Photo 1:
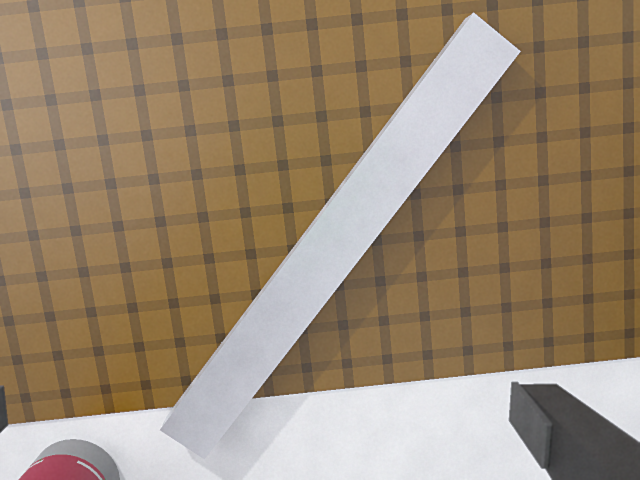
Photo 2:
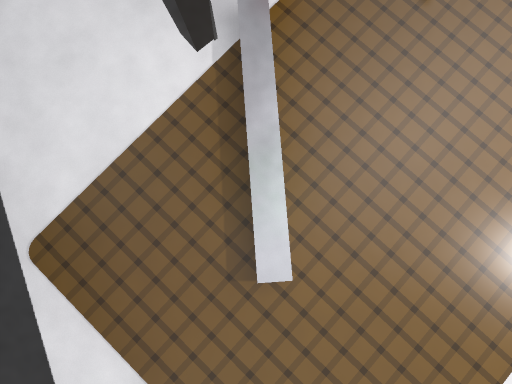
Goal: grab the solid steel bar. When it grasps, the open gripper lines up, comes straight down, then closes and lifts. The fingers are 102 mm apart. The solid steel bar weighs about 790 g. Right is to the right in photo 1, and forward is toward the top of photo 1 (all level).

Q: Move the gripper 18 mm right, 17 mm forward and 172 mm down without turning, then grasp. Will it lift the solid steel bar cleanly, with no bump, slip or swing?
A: No

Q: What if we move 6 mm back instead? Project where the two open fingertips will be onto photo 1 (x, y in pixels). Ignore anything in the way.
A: (10, 433) and (507, 428)
